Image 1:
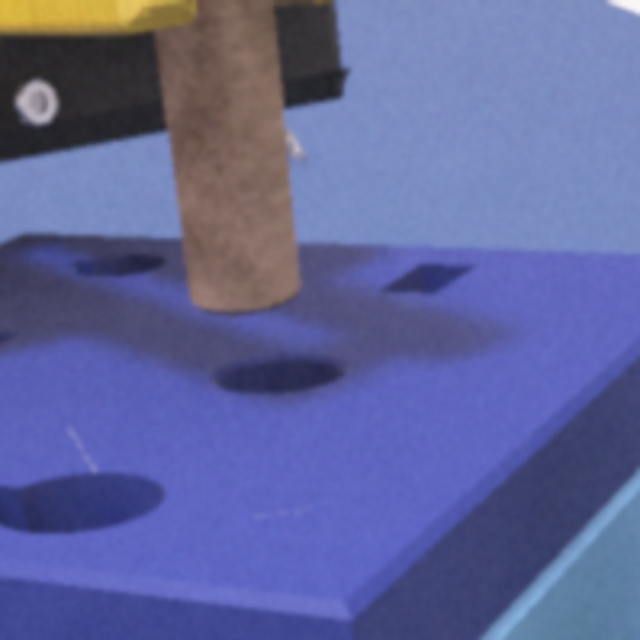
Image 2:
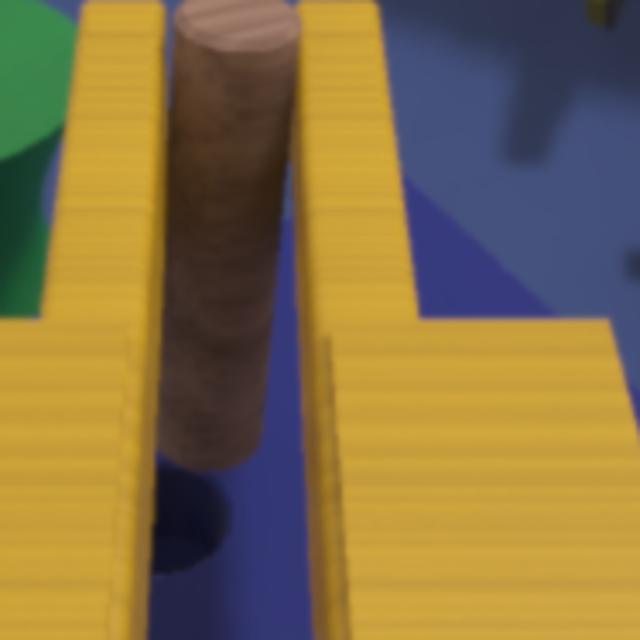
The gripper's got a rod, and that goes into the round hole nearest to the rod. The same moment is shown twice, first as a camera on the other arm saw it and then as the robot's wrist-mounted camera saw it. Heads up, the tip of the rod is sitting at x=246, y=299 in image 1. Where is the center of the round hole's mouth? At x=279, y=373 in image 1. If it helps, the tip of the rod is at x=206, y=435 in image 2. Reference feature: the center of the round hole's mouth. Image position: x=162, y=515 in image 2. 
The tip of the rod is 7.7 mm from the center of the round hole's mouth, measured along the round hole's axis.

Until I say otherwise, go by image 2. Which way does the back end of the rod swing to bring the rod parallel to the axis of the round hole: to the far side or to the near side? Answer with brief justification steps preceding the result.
Tip at x=206, y=435
30 mm back along its center line: x=228, y=144
If it were straight, that would be at x=203, y=157
The difference has a component of 13.8 px to the far side
At about 7.89 px/mm, that's 13.8 / 7.89 = 1.7 mm
Its back end leans asin(1.7 / 30) = 3° that way, so its tip points to the near side
Final answer: Near side

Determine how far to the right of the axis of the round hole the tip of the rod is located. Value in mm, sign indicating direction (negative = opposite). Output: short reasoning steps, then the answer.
Tip at x=206, y=435, round hole at x=162, y=515
Gap along the axis ≈ 7.7 mm
Pushed straight in, it lands at x=206, y=498
Its miss has a component of 45.2 px right
Scale that way ≈ 11.34 px/mm
Offset = 45.2 / 11.34 = 4.0 mm
Final answer: 4.0

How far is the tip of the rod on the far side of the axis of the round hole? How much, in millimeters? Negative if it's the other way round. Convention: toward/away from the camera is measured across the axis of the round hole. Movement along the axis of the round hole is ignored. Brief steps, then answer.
Image 2: tip at x=206, y=435, round hole at x=162, y=515
Image 1: tip at x=246, y=299, round hole at x=279, y=373
Let g be the gap along the axis, d the offset away from image 2's camera, and s the offset to the right in image 2
s ≈ 4.0 mm
In image 2 it looks 6.3 mm out along the axis: 0.65 g + 0.76 d - 0.02 s = 6.3
In image 1 it looks 6.4 mm out along the axis: 0.96 g - 0.23 d - 0.15 s = 6.4
Solving: g = 7.7 mm, d = 1.8 mm
Final answer: 1.8

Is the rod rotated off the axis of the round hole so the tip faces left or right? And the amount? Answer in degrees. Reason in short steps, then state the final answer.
Tip at x=206, y=435
30 mm back along its center line: x=228, y=144
If it were straight, that would be at x=203, y=157
The difference has a component of 25.5 px right
At about 12.86 px/mm, that's 25.5 / 12.86 = 2.0 mm
Its back end leans asin(2.0 / 30) = 4° that way, so its tip points left
Final answer: Left, 4 deg
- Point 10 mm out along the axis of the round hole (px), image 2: x=159, y=434
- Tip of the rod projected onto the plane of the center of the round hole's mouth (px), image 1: x=254, y=387
